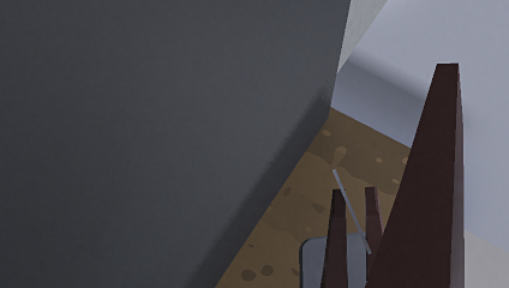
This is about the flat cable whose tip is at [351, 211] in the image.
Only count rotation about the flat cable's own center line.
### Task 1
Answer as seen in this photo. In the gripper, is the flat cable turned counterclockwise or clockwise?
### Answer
Counterclockwise
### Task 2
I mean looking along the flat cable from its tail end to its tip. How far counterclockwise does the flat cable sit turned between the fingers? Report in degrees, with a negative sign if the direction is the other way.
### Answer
-22
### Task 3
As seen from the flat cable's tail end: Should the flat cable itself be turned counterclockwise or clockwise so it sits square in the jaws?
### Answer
Counterclockwise
